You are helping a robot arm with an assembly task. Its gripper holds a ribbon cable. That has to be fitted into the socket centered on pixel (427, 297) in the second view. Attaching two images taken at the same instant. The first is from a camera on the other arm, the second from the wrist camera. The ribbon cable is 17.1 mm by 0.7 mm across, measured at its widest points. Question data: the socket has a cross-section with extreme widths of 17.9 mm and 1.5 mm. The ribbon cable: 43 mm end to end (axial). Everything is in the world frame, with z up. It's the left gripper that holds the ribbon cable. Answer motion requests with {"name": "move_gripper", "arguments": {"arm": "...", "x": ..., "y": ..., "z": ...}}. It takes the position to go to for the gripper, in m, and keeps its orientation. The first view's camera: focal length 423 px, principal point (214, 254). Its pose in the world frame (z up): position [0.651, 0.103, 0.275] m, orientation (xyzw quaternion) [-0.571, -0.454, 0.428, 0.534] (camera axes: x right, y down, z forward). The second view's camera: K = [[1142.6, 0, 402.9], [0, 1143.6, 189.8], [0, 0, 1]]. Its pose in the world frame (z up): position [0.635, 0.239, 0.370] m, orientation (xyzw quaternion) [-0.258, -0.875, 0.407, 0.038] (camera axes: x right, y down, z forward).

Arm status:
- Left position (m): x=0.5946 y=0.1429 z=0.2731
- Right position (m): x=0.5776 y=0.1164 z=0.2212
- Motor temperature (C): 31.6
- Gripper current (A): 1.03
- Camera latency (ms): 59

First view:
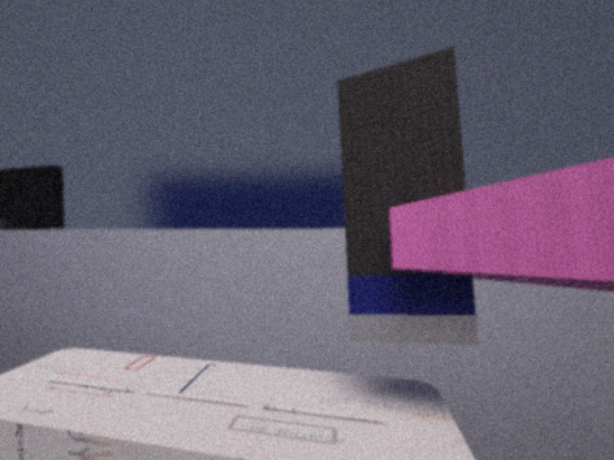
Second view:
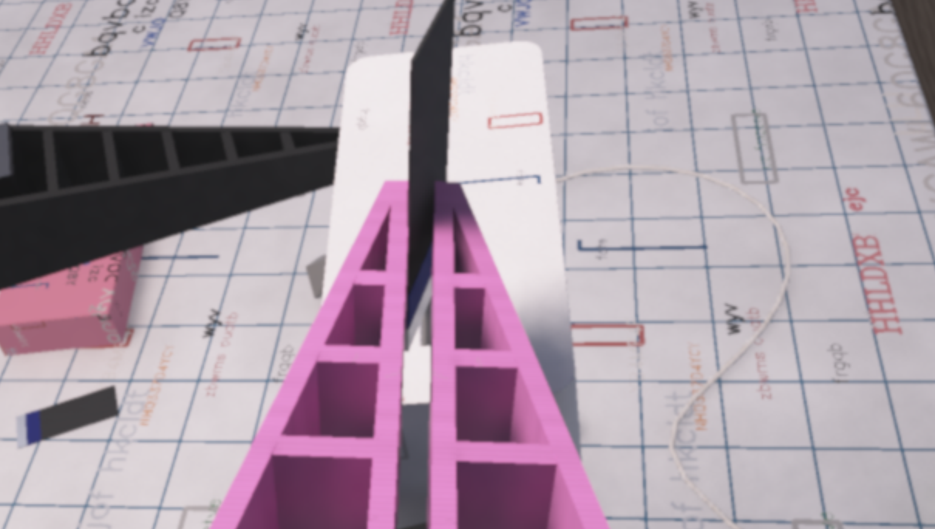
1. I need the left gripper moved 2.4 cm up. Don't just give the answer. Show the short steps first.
Now at x=0.5946 y=0.1429 z=0.2731
Move by x=0.0000 y=0.0000 z=0.0240
x: 0.5946 + 0.0000 = 0.5946
y: 0.1429 + 0.0000 = 0.1429
z: 0.2731 + 0.0240 = 0.2971
=> {"name": "move_gripper", "arguments": {"arm": "left", "x": 0.5946, "y": 0.1429, "z": 0.2971}}

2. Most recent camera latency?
59 ms
